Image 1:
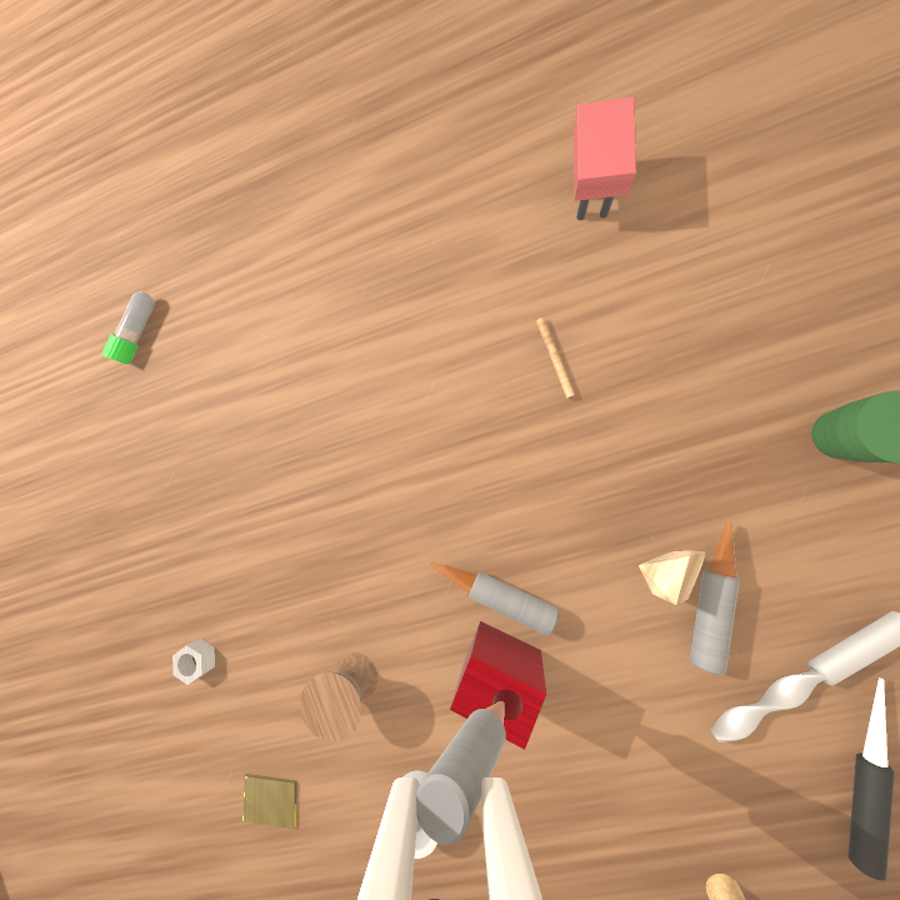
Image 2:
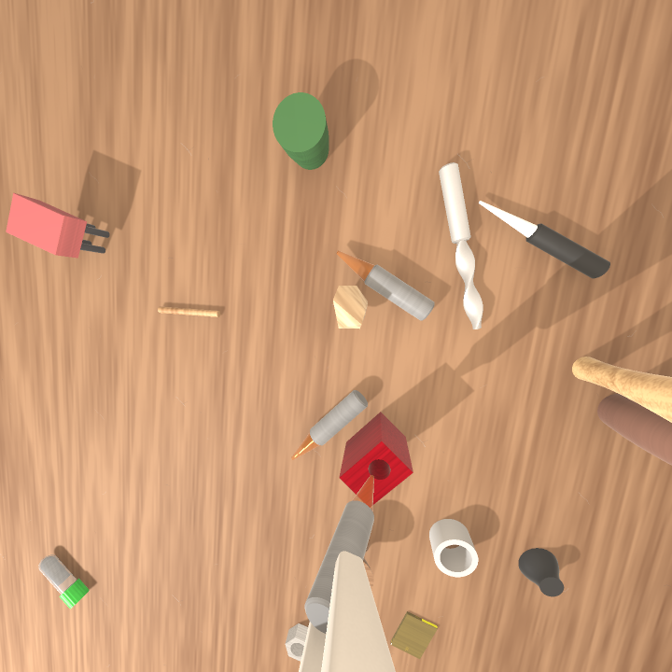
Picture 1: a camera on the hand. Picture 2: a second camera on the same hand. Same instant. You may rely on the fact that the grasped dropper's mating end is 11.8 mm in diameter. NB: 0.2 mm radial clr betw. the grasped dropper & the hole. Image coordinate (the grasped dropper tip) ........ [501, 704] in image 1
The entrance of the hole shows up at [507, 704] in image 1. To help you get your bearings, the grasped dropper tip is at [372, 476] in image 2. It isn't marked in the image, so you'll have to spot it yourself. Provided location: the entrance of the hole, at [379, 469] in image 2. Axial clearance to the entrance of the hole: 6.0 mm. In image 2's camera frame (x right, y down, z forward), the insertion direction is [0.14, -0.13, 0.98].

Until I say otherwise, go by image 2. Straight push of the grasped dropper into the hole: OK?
Not yet. Tilt the grasped dropper's back end 13 degrees right and 5 degrees to the near side, pivoting on its tip. Shift the grasped dropper 4 mm right and 1 mm to the near side. Then slide it straight in.
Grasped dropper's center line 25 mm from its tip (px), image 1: [485, 731]
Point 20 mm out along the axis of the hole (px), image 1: [506, 736]
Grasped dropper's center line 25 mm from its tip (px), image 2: [359, 513]
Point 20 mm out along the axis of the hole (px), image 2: [379, 493]
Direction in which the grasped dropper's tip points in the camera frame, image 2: [0.35, -0.22, 0.91]
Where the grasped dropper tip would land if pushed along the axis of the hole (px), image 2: [372, 470]
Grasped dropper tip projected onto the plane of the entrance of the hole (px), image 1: [502, 695]
